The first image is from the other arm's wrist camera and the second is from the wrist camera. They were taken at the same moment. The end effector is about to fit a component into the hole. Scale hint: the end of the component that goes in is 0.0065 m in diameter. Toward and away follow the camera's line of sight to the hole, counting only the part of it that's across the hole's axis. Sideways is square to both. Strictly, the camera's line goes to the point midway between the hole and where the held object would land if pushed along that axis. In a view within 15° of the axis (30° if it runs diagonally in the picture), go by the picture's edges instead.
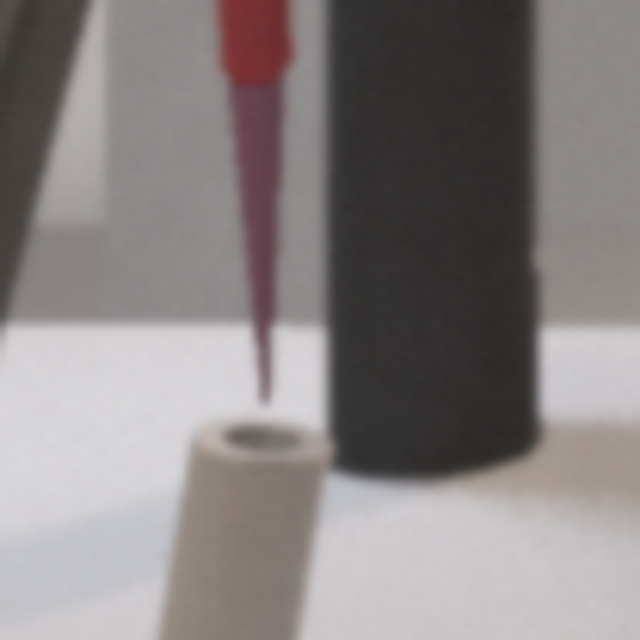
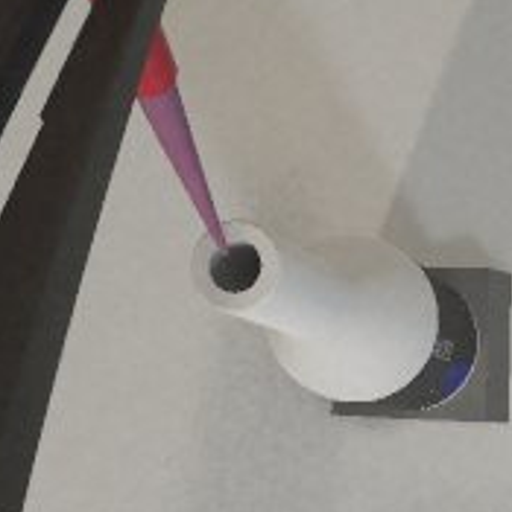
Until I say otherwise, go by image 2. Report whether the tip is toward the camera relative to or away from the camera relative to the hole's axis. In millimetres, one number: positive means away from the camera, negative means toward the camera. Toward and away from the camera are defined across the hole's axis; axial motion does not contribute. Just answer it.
0.8

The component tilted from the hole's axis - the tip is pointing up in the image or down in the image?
Down

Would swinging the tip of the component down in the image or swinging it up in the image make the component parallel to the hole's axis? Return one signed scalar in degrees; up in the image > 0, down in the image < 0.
23
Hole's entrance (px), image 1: (262, 438)
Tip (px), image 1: (265, 402)
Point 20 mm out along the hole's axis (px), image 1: (291, 260)
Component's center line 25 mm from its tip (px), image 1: (260, 215)
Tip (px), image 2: (225, 252)
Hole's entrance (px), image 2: (234, 265)
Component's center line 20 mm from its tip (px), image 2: (194, 181)
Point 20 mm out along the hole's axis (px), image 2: (193, 246)
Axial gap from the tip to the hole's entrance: 4.4 mm
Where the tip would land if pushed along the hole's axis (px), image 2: (234, 257)
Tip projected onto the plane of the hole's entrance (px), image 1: (259, 442)
